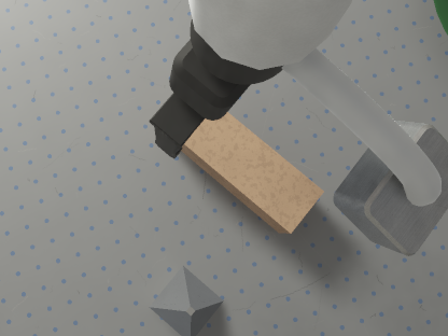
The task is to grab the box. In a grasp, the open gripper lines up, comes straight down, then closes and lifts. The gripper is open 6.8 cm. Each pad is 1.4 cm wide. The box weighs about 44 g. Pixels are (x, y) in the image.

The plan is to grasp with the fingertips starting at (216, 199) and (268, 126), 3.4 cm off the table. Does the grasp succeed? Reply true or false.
true
